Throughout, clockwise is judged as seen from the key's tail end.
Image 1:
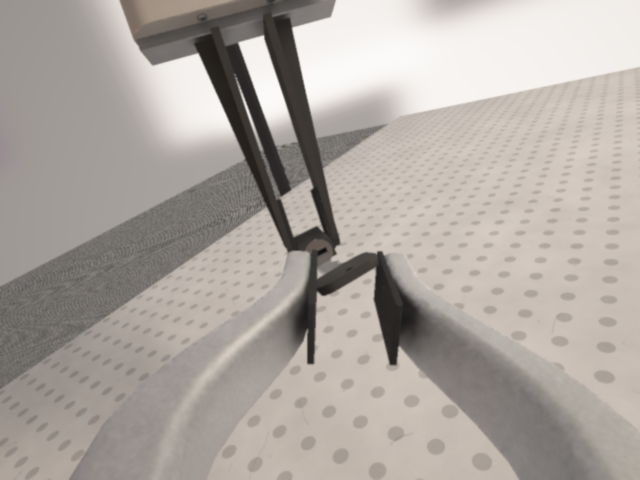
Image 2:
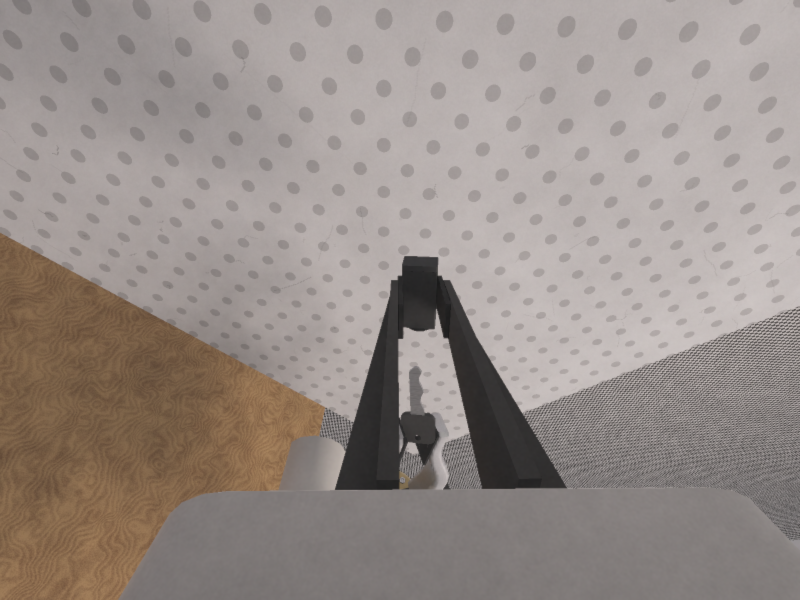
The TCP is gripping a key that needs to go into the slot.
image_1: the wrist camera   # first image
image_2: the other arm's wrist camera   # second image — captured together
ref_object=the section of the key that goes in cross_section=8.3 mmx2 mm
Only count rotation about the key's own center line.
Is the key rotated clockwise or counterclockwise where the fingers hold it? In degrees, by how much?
31 degrees counterclockwise
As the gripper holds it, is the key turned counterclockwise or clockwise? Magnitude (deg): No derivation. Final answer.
31 degrees counterclockwise
